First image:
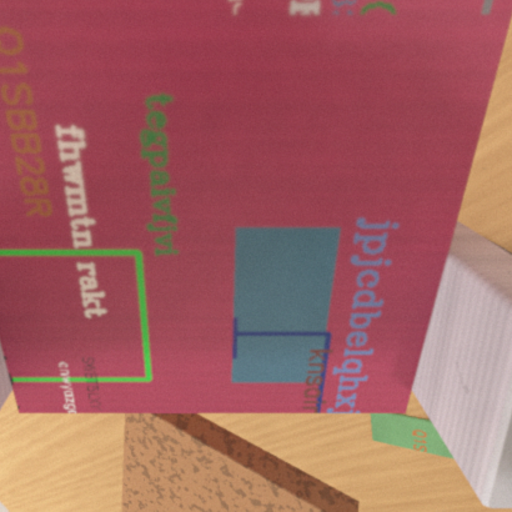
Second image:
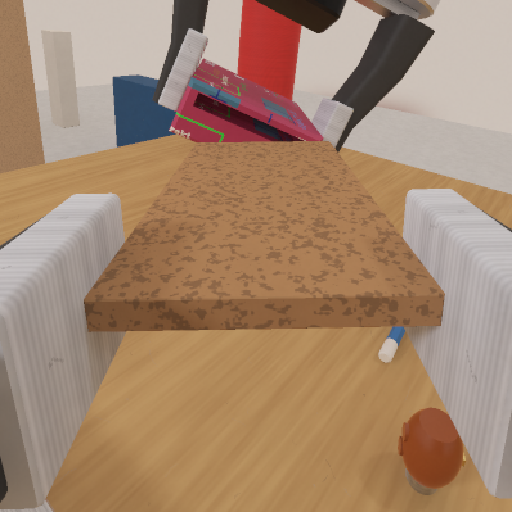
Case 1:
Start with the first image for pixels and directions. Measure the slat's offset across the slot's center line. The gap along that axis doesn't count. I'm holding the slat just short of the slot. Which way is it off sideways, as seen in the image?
Right.
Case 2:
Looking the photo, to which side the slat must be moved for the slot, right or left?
Left
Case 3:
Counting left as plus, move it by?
4.5 mm
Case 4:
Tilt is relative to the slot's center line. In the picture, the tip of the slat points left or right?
right
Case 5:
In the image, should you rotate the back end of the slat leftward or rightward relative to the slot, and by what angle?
Rightward, 6°
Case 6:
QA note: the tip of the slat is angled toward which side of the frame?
Right
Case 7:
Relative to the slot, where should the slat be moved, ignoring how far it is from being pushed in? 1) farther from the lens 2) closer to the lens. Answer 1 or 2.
2
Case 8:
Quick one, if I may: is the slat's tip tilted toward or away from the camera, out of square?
Away
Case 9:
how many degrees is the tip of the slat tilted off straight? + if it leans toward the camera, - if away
-2°
